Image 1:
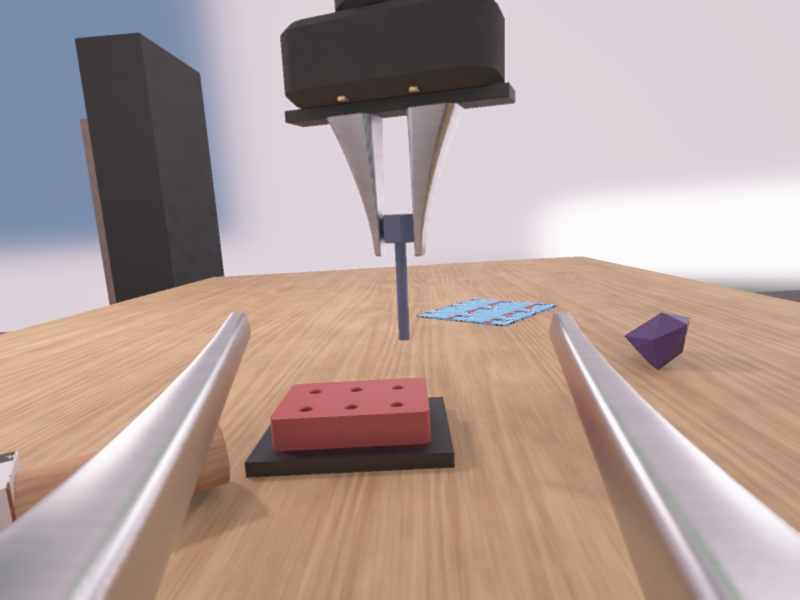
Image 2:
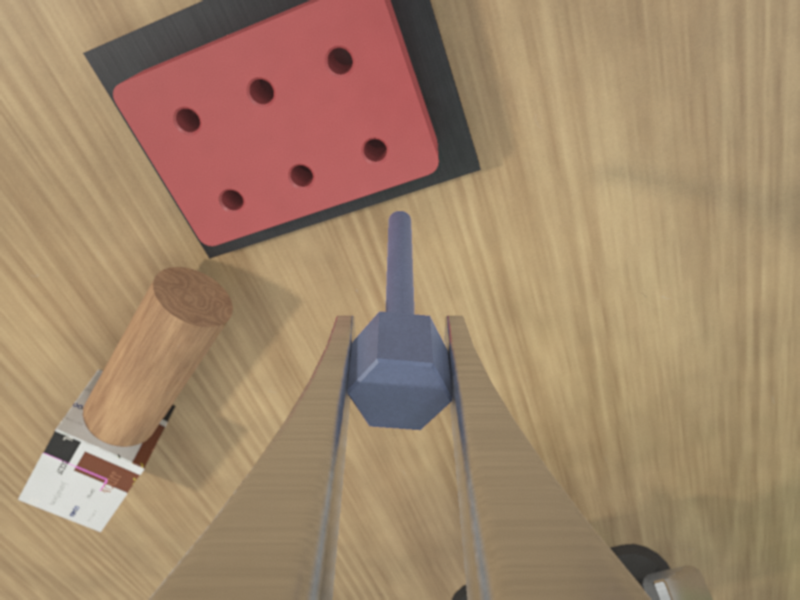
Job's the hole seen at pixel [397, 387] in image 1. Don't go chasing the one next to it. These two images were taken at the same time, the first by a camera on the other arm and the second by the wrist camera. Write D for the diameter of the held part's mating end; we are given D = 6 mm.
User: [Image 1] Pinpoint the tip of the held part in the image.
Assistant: [404, 339]
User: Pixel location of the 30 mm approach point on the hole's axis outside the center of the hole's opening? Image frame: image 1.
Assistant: [394, 339]
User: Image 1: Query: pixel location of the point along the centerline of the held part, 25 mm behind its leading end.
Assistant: [402, 292]
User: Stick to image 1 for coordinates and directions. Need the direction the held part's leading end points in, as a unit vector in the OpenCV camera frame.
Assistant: [0.04, 0.98, 0.20]
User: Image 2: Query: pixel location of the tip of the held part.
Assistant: [399, 221]
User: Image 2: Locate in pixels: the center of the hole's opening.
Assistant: [339, 61]
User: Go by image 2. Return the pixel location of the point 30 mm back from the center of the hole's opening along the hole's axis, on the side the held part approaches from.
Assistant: [325, 87]
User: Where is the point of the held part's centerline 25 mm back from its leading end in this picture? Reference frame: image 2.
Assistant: [399, 272]
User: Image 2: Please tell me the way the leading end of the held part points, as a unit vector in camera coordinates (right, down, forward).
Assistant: [0.00, -0.57, 0.82]
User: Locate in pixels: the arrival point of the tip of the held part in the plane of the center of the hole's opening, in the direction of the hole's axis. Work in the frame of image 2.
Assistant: [403, 167]
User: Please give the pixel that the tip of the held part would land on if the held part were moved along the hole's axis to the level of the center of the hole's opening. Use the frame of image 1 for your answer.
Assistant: [408, 409]
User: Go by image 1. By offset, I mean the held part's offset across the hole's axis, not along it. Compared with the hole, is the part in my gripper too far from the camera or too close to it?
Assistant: It's too close to the camera.
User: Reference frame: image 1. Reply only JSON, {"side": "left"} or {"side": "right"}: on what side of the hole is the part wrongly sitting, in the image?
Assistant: {"side": "right"}
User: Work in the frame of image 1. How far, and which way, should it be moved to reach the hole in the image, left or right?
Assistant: 5.4 mm left
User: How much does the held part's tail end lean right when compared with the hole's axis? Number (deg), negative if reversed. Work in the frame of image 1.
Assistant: 1
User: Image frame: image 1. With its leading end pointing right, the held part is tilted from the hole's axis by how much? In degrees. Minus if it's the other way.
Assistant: -1
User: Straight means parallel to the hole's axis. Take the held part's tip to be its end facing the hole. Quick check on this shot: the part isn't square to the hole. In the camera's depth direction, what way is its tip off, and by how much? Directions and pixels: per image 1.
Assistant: Away from the camera, 2°
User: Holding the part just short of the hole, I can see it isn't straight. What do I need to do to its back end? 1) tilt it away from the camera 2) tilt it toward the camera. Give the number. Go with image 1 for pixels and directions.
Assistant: 1
